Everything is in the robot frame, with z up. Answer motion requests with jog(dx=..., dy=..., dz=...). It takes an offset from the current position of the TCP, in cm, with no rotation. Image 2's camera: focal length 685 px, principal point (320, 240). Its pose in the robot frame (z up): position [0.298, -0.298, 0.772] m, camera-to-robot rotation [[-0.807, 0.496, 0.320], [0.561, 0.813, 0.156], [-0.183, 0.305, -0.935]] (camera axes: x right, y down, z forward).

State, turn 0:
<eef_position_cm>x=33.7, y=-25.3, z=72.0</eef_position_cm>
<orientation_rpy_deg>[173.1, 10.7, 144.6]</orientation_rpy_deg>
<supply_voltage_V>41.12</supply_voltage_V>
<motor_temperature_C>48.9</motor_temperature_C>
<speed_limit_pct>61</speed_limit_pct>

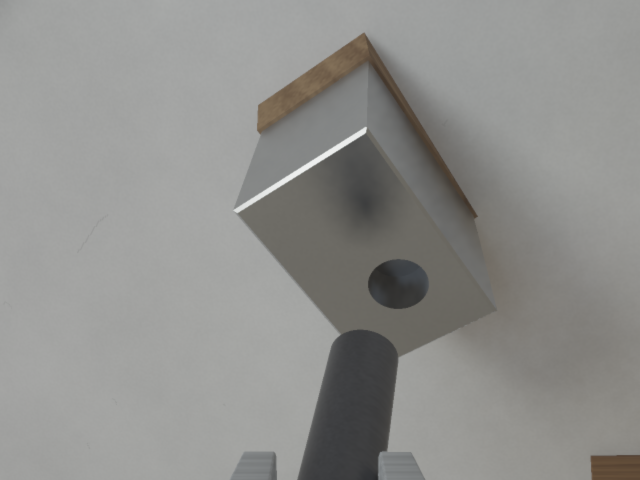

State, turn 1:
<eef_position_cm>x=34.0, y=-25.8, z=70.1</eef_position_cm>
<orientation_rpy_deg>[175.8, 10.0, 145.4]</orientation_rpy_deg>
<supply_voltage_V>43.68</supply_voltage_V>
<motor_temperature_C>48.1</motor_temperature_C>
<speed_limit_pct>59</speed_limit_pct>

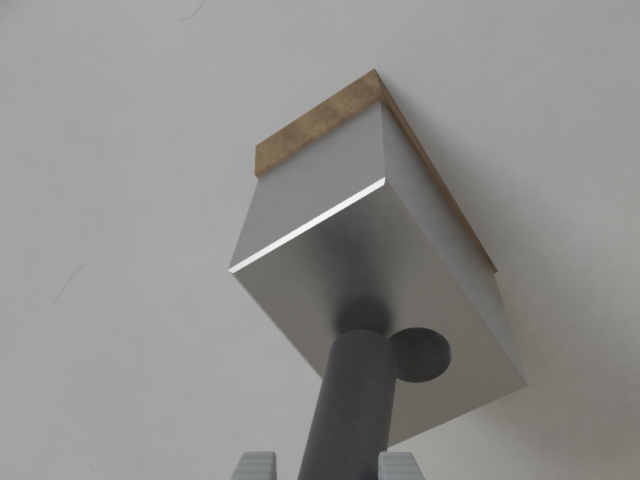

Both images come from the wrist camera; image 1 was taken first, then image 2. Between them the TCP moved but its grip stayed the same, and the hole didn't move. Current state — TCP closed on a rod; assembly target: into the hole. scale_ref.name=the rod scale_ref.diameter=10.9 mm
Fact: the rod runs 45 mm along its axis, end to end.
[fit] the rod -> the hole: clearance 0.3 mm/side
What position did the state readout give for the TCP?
x=34.0, y=-25.8, z=70.1
